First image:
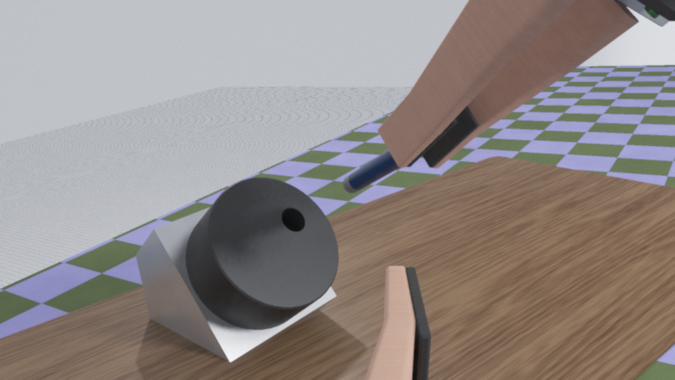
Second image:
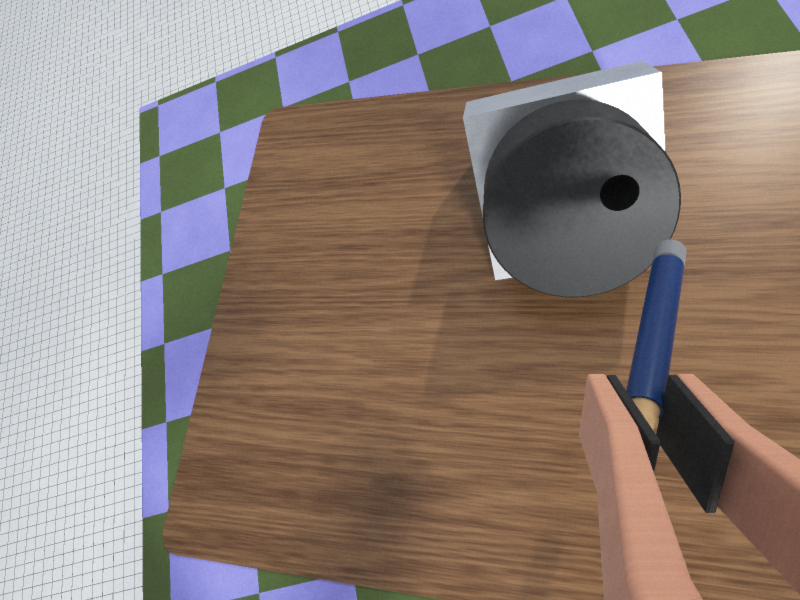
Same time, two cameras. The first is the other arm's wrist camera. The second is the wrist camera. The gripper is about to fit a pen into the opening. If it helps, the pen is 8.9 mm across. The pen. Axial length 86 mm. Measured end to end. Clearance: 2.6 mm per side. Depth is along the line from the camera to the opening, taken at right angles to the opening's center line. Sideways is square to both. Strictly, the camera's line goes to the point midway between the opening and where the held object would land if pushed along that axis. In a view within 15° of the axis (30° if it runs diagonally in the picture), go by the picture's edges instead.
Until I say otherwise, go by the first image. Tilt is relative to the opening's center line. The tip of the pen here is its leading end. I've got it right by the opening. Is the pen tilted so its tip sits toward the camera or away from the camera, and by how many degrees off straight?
Tip away from the camera, 21°

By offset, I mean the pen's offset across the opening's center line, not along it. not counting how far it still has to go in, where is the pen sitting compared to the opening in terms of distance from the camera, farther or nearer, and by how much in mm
farther, 6 mm

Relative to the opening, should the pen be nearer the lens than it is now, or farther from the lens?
Nearer

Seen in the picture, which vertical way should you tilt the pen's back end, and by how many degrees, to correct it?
Up, 4°

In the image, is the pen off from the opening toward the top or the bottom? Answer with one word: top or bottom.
bottom

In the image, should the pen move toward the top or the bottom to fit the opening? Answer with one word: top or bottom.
top
